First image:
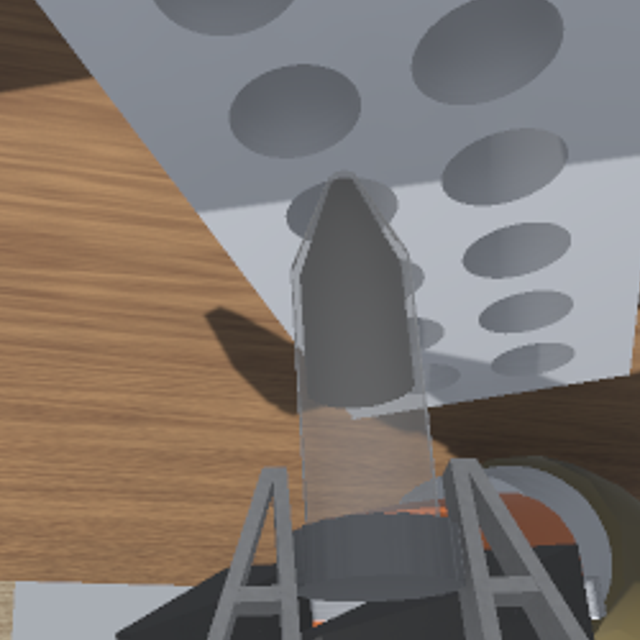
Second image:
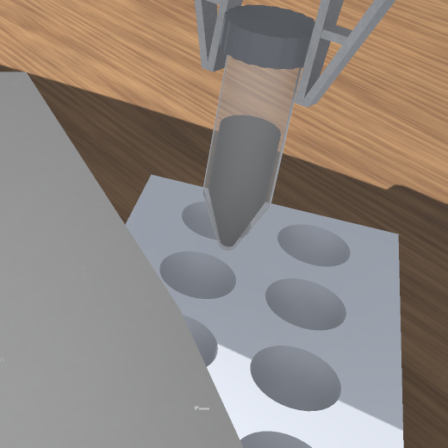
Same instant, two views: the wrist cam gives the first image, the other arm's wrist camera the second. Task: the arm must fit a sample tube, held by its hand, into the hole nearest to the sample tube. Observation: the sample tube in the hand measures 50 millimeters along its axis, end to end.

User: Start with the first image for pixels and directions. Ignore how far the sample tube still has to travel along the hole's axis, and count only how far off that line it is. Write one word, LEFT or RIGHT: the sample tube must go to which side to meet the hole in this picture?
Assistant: LEFT
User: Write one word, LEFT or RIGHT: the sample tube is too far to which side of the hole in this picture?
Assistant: RIGHT
